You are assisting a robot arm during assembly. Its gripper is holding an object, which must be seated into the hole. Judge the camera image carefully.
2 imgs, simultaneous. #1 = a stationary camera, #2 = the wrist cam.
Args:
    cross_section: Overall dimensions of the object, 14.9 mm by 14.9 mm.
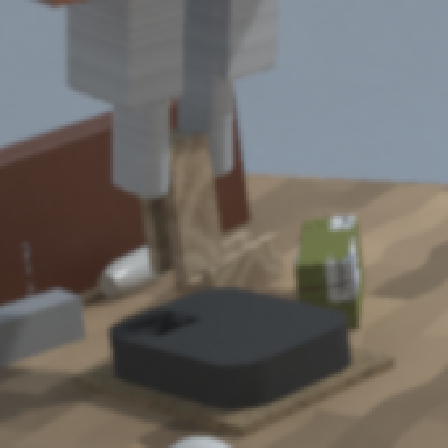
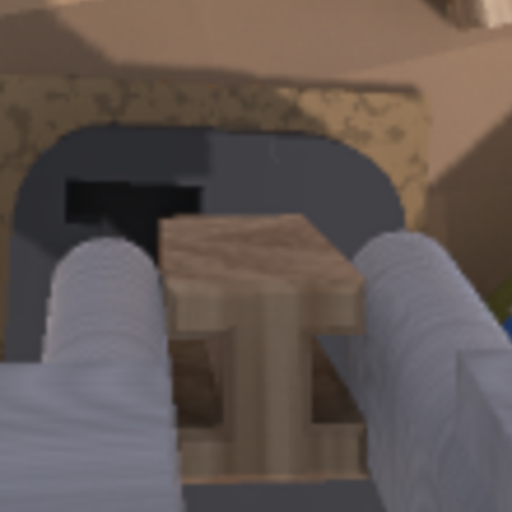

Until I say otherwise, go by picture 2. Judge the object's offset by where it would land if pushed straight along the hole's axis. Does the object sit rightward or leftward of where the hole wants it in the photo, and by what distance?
Rightward, 10.6 mm
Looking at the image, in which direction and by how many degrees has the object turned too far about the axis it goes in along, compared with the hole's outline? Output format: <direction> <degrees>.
counterclockwise 4
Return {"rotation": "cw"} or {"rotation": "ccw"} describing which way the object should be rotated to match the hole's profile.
{"rotation": "cw"}
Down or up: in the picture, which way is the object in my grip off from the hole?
down
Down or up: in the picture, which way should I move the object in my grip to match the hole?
up
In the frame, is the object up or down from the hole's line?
It's down from the line in the frame.
